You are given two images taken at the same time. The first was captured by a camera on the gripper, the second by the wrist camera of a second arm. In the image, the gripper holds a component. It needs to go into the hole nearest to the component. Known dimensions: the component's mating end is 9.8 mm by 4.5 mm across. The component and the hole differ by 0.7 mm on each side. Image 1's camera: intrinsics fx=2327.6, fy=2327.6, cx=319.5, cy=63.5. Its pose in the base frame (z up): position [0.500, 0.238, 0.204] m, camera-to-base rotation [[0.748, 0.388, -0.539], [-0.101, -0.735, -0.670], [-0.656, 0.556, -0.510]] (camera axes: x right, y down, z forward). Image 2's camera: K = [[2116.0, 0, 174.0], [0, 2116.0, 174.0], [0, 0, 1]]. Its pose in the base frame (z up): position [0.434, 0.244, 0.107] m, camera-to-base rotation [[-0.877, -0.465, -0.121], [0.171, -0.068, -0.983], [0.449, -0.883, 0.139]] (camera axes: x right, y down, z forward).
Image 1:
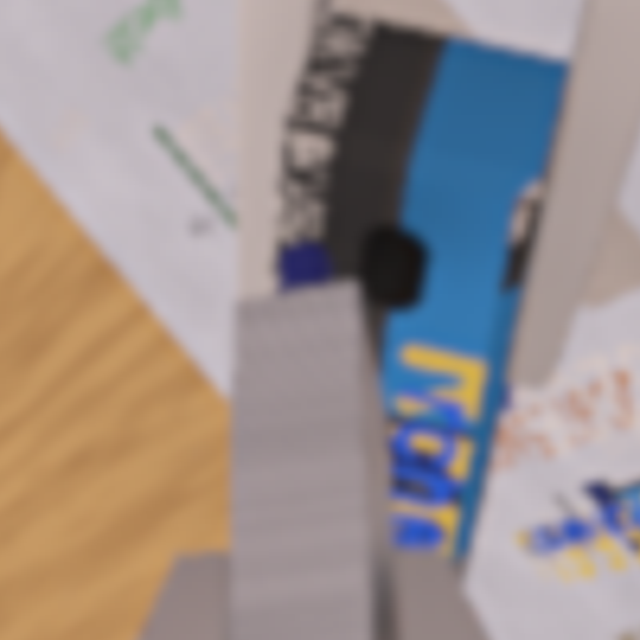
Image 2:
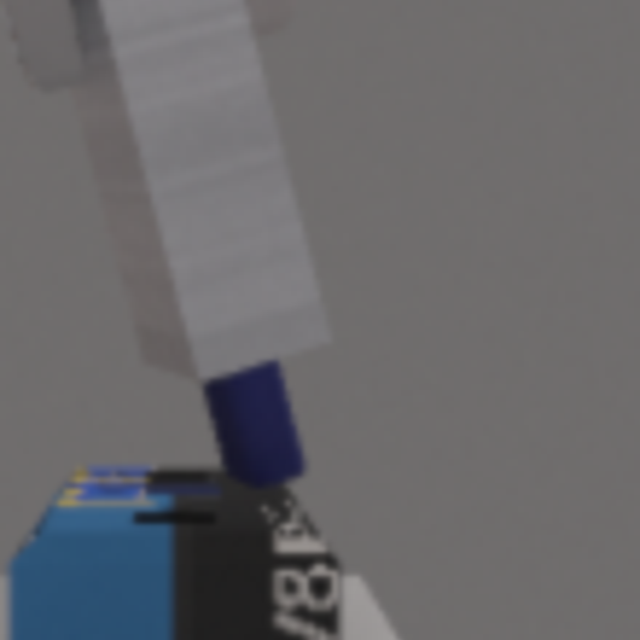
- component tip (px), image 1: [309, 281]
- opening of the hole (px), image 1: [393, 269]
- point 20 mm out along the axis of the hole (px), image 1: [338, 451]
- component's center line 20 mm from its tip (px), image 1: [313, 450]
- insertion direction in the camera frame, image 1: [0.24, -0.67, 0.70]
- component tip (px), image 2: [265, 473]
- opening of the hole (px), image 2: [175, 517]
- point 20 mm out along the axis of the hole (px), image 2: [175, 245]
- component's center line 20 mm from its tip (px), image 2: [197, 212]
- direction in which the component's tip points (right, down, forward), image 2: [0.25, 0.96, 0.08]
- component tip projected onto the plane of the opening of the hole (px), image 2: [265, 516]
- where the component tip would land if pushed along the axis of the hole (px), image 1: [318, 254]
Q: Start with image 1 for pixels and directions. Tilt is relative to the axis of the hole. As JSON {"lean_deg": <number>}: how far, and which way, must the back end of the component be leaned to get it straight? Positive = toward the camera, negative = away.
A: {"lean_deg": -10}
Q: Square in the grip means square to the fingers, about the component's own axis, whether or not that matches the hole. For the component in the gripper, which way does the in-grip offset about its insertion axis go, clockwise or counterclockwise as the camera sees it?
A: counterclockwise
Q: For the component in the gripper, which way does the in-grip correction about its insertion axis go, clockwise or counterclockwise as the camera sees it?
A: clockwise
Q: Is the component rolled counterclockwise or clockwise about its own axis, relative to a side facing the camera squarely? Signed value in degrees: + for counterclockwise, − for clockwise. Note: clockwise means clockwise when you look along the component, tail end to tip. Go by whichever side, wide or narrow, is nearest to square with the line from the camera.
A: 10
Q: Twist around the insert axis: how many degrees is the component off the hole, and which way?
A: 16°, counterclockwise
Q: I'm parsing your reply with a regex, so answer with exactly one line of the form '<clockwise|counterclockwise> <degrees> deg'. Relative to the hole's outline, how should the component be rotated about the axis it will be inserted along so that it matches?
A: clockwise 16 deg
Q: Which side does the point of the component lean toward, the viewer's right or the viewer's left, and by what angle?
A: The viewer's left, 13°
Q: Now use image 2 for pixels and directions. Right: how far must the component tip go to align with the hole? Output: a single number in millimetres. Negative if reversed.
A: -6.7
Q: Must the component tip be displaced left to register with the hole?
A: yes
